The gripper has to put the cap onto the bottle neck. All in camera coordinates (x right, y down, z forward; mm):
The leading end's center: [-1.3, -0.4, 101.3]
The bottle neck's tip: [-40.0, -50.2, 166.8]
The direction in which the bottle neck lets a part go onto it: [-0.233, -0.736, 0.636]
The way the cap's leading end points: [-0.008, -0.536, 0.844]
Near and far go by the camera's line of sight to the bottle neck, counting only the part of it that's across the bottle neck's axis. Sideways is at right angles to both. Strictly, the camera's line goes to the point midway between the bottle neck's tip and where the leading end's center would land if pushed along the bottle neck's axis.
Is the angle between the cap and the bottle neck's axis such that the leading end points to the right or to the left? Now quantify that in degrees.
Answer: 11 degrees right
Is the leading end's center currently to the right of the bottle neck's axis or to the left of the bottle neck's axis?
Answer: Right
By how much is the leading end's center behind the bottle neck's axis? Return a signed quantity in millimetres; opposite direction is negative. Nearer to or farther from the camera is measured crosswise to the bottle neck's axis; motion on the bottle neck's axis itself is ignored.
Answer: -16
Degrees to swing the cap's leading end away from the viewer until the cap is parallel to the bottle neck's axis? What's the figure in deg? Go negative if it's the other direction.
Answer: -18
